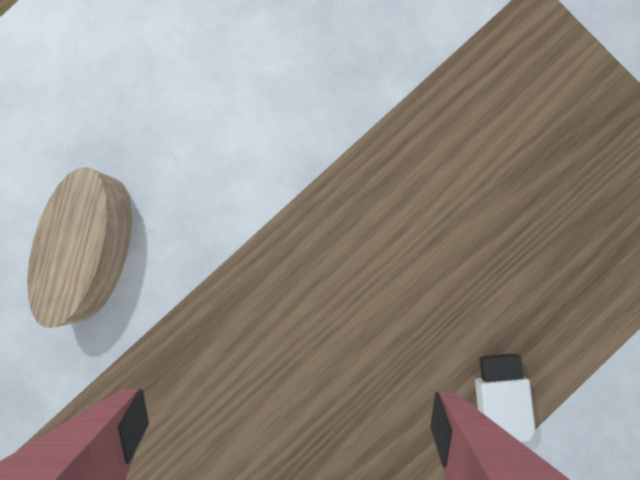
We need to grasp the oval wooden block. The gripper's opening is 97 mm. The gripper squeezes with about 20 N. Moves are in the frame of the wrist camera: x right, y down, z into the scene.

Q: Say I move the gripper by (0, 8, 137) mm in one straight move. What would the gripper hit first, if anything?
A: The table
